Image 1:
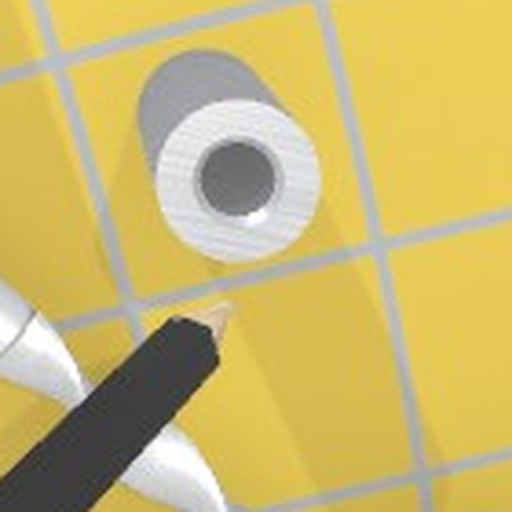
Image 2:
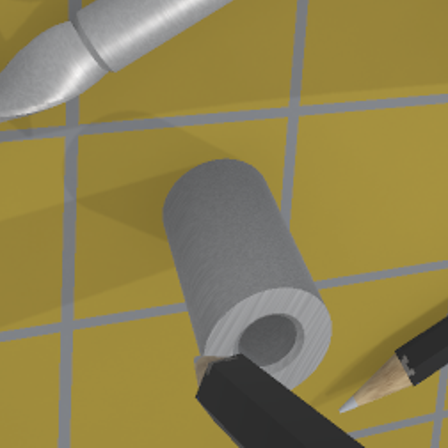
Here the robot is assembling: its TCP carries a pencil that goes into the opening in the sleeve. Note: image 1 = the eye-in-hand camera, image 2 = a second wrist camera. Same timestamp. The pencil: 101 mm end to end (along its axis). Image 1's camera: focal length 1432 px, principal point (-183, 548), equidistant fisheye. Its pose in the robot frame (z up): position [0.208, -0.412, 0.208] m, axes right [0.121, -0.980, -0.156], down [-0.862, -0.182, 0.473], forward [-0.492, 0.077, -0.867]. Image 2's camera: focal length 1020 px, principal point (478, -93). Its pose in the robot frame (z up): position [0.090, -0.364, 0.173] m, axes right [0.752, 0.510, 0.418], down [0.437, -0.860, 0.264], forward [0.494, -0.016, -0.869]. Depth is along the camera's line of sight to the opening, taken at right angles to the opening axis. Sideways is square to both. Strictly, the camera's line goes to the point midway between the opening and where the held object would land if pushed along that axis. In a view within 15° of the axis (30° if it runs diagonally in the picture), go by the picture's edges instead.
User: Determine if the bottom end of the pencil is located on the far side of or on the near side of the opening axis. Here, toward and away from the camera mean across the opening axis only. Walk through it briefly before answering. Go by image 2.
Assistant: Image 2: leading end at (196, 359), opening at (269, 345)
Image 1: leading end at (228, 304), opening at (238, 181)
Let g be the gap along the axis, d the offset away from image 2's camera, and s the offset to the right in image 2
s ≈ -10.2 mm
In image 2 it looks -2.6 mm out along the axis: 0.65 g + 0.76 d + 0.03 s = -2.6
In image 1 it looks -7.6 mm across the axis (right is positive): 1.0 d - 0.1 s = -7.6
Solving: g = 6.5 mm, d = -8.6 mm
Final answer: Near side
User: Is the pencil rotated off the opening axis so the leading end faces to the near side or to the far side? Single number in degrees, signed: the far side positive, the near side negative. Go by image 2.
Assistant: +22
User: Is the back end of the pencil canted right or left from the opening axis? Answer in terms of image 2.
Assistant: Right
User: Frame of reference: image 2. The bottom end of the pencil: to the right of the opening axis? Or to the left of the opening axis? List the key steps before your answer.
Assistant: Leading end at (196, 359), opening at (269, 345)
Gap along the axis ≈ 6.5 mm
Pushed straight in, it lands at (189, 330)
Its miss has a component of 72.2 px left
Scale that way ≈ 7.09 px/mm
Offset = 72.2 / 7.09 = 10.2 mm
Final answer: Left
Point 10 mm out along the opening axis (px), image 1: (249, 203)
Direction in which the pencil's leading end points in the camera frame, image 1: [0.54, -0.46, 0.70]
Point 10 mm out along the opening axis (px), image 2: (285, 388)
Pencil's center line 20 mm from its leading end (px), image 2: (238, 396)
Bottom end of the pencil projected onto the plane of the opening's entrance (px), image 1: (222, 287)
